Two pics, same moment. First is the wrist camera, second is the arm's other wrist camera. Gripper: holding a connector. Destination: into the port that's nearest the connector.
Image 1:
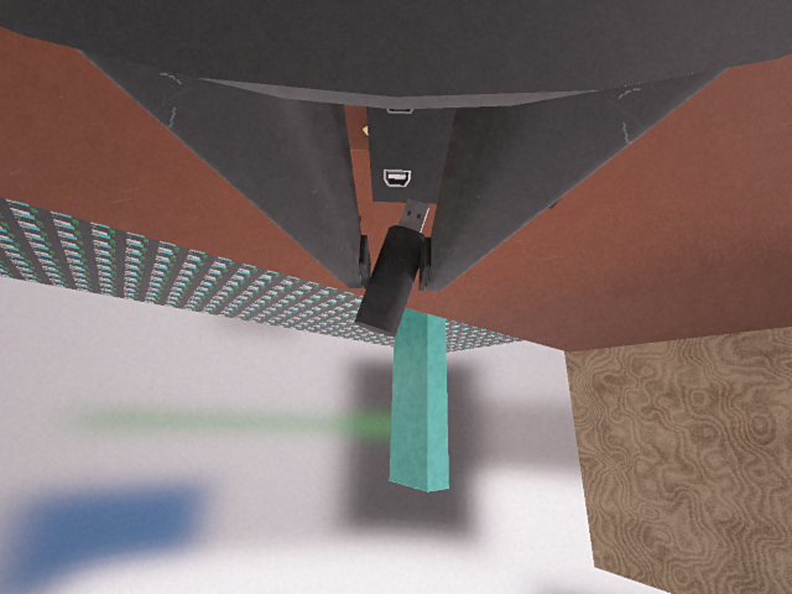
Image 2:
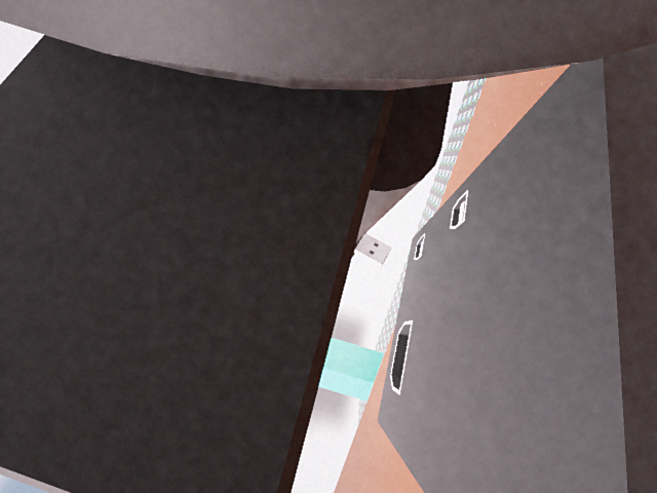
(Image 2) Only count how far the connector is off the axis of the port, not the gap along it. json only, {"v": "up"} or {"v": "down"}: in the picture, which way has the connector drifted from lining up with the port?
{"v": "down"}
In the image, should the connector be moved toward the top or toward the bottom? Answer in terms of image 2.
Top
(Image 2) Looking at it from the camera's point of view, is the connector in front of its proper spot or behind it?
front
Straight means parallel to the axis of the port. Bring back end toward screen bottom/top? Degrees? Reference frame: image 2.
Toward screen bottom, 14°
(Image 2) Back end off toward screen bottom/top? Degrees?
Toward screen top, 14°
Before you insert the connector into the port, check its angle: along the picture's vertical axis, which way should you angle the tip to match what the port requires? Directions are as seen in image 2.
Up
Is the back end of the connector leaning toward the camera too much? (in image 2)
No
